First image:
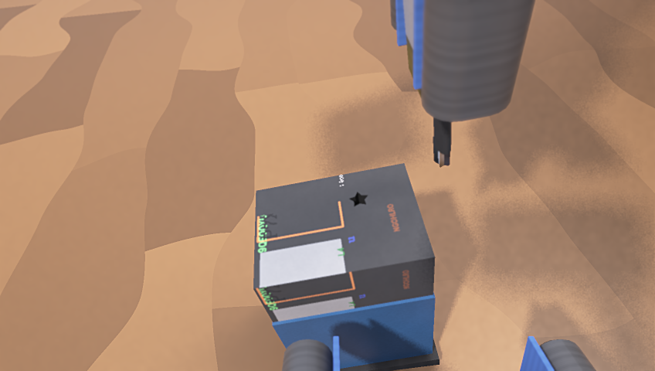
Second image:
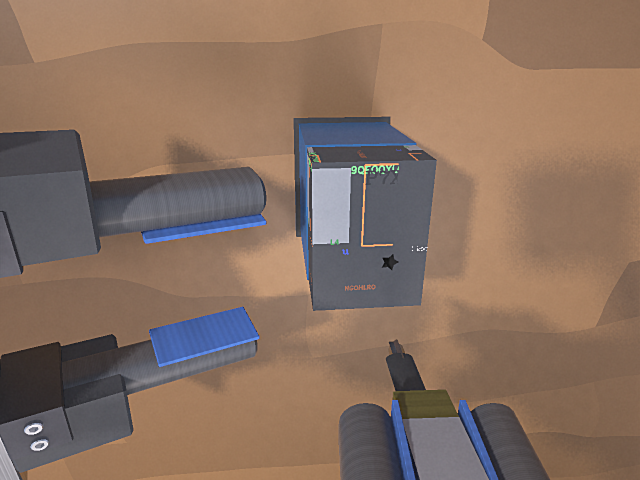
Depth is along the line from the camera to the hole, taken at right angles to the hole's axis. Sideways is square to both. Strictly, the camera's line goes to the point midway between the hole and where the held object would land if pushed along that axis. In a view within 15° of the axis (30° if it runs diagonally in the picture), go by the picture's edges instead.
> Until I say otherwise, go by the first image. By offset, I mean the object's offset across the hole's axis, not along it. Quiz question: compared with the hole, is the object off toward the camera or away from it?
Away from it

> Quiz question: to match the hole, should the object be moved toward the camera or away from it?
Toward it

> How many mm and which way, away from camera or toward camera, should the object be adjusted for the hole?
5.8 mm toward the camera.

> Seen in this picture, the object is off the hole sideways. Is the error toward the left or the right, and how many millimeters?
Toward the right, 25.2 mm

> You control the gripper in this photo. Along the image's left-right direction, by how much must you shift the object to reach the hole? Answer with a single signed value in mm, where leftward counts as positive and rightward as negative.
+25.2 mm

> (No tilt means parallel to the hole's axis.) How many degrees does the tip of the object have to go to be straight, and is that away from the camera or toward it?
3°, toward the camera

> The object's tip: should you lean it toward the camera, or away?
toward

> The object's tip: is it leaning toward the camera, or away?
away

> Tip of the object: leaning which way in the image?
Right

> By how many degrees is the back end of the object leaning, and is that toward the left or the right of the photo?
3°, toward the left.

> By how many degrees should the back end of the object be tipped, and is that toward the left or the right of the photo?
3°, toward the right.
